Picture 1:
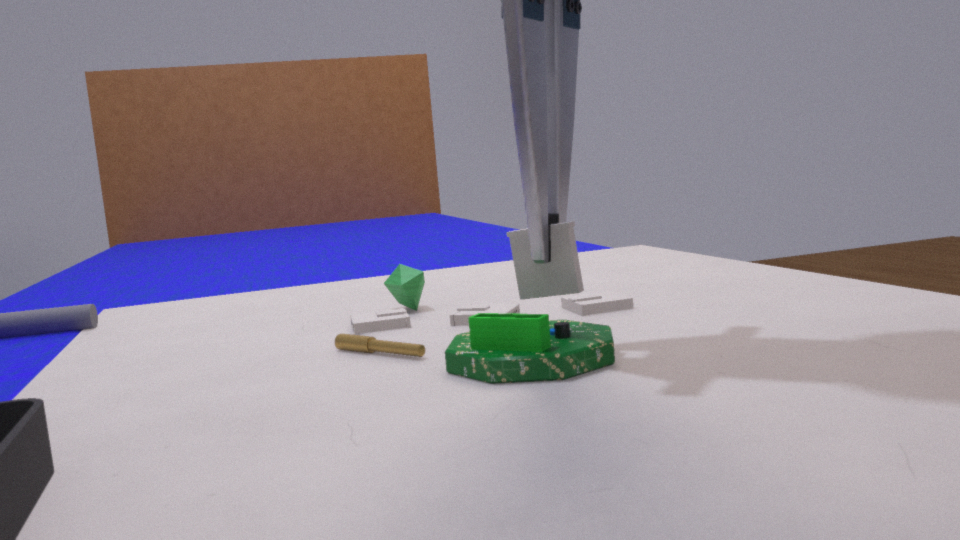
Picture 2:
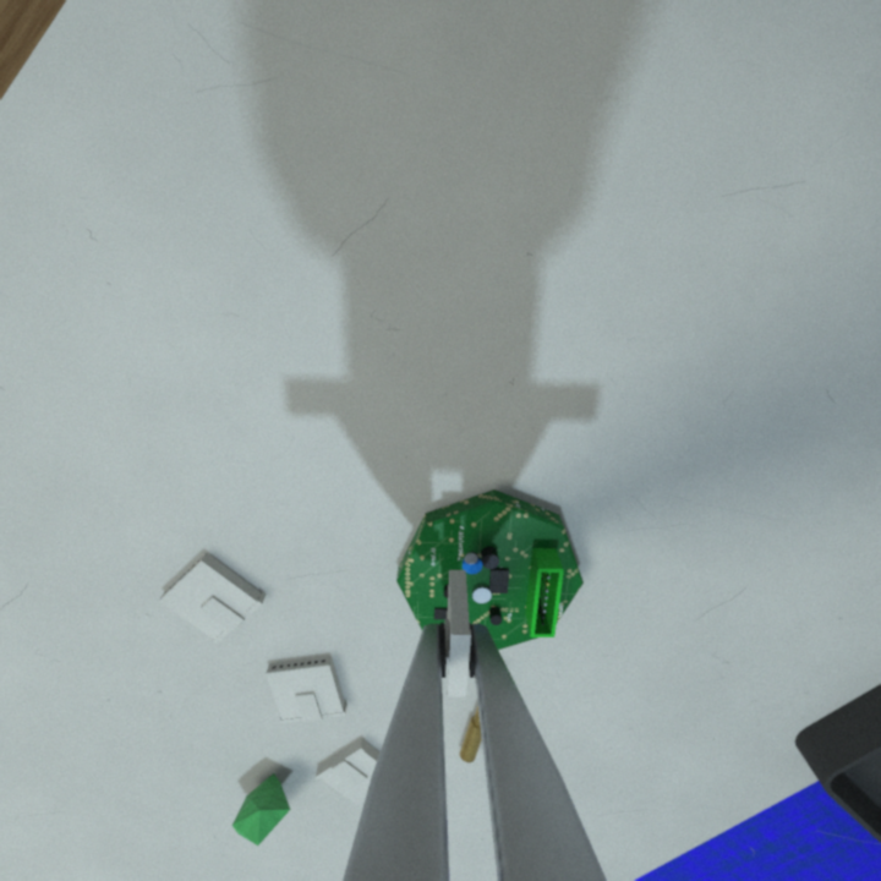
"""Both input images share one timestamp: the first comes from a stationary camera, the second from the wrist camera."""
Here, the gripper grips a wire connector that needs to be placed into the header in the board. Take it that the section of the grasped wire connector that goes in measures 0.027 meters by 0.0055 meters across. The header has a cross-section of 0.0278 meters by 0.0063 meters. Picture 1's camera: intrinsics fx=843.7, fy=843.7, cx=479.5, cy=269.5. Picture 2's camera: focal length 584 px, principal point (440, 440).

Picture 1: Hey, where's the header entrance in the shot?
(508, 315)

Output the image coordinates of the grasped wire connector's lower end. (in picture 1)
(551, 295)

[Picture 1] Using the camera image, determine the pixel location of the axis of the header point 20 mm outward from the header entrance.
(503, 264)

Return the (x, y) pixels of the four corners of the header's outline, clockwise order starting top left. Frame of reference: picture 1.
(472, 316), (480, 313), (544, 314), (537, 318)

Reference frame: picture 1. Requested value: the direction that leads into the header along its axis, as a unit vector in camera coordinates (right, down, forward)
[0.08, 0.99, 0.13]

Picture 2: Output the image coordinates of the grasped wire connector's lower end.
(455, 598)

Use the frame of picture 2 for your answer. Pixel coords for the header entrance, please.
(546, 604)

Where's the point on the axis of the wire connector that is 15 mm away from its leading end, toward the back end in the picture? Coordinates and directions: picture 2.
(457, 631)

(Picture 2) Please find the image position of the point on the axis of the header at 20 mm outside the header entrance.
(558, 644)

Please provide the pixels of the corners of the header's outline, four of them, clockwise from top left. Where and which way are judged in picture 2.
(541, 572), (559, 572), (551, 634), (534, 634)

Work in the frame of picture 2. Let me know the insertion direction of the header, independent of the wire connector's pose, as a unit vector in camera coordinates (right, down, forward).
[-0.02, -0.40, 0.92]

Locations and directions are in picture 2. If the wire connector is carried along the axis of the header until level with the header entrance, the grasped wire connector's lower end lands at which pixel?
(455, 595)

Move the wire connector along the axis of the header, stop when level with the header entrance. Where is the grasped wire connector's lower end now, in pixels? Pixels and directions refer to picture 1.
(552, 300)

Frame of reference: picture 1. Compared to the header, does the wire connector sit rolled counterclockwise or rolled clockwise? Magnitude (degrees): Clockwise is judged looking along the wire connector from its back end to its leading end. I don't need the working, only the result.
0°

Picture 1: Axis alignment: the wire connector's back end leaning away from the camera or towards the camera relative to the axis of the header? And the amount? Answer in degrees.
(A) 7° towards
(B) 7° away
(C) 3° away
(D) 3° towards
C

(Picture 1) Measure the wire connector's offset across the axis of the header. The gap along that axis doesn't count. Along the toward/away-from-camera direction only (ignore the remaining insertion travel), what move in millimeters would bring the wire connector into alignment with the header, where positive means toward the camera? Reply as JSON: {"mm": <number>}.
{"mm": 27.8}

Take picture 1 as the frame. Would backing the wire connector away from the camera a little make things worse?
Yes

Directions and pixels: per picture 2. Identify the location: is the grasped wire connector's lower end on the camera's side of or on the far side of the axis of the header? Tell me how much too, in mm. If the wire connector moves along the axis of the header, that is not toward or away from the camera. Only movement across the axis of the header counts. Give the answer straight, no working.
10.4 mm to the camera's side
